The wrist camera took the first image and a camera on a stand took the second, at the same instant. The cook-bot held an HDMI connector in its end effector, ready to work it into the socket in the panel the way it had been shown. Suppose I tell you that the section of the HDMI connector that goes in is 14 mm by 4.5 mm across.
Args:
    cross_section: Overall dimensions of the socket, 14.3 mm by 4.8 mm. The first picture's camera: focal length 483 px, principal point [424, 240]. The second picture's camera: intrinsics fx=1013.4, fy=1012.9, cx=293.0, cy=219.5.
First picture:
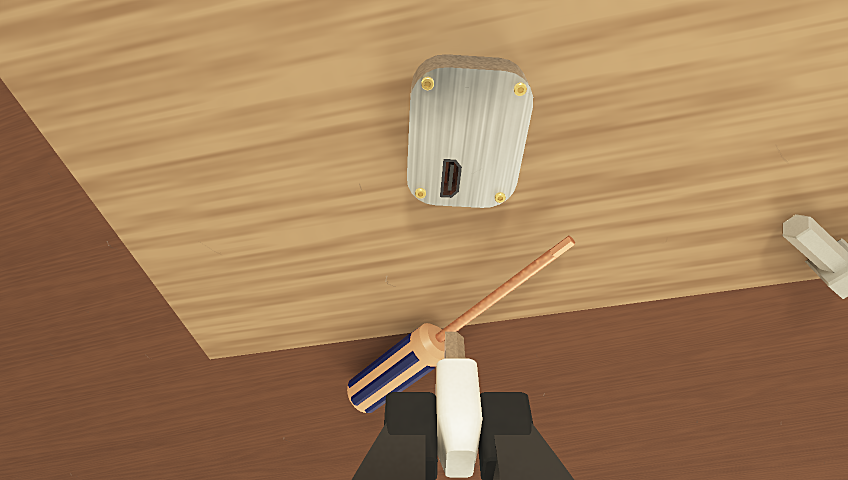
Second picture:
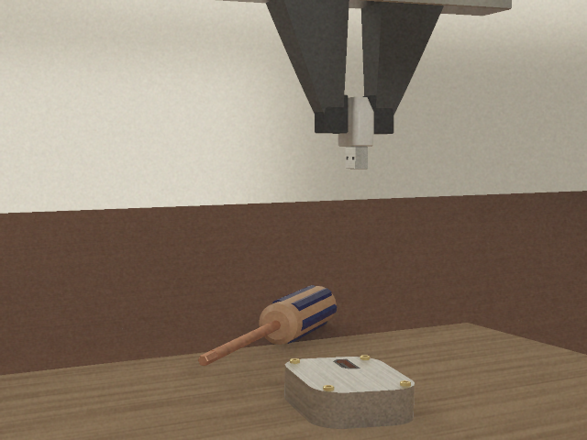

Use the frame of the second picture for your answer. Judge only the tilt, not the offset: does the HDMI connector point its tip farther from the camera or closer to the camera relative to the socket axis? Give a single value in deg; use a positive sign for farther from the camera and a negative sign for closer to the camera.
-2
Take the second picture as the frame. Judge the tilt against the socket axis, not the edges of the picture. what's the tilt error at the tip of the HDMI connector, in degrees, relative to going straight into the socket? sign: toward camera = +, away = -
+2°
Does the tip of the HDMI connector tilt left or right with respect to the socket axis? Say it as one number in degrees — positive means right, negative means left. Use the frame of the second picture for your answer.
+1
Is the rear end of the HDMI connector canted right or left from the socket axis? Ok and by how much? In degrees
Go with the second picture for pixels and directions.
Left, 1°
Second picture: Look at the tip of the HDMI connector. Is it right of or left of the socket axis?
Right
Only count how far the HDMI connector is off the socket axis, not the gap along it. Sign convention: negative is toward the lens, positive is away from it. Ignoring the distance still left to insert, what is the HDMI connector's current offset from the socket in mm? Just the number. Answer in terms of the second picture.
2.0
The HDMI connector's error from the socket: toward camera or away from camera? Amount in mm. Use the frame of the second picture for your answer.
Away from camera, 2.0 mm.
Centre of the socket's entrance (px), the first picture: [450, 179]
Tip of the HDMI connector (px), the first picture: [453, 349]
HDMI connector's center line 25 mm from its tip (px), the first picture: [459, 447]
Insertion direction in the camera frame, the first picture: [0.01, -0.61, 0.79]
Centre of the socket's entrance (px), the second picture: [345, 364]
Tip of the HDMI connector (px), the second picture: [355, 168]
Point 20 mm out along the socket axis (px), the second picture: [346, 315]
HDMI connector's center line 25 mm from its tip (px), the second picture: [355, 106]
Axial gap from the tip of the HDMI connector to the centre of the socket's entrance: 79.6 mm
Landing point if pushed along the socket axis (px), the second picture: [349, 363]
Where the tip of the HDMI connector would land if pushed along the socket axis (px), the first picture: [444, 181]
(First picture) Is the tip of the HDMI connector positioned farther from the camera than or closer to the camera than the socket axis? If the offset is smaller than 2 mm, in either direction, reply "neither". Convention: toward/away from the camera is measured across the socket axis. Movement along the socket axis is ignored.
neither
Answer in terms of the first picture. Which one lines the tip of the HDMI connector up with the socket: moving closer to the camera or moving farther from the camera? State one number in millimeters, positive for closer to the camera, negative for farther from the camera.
+1.0
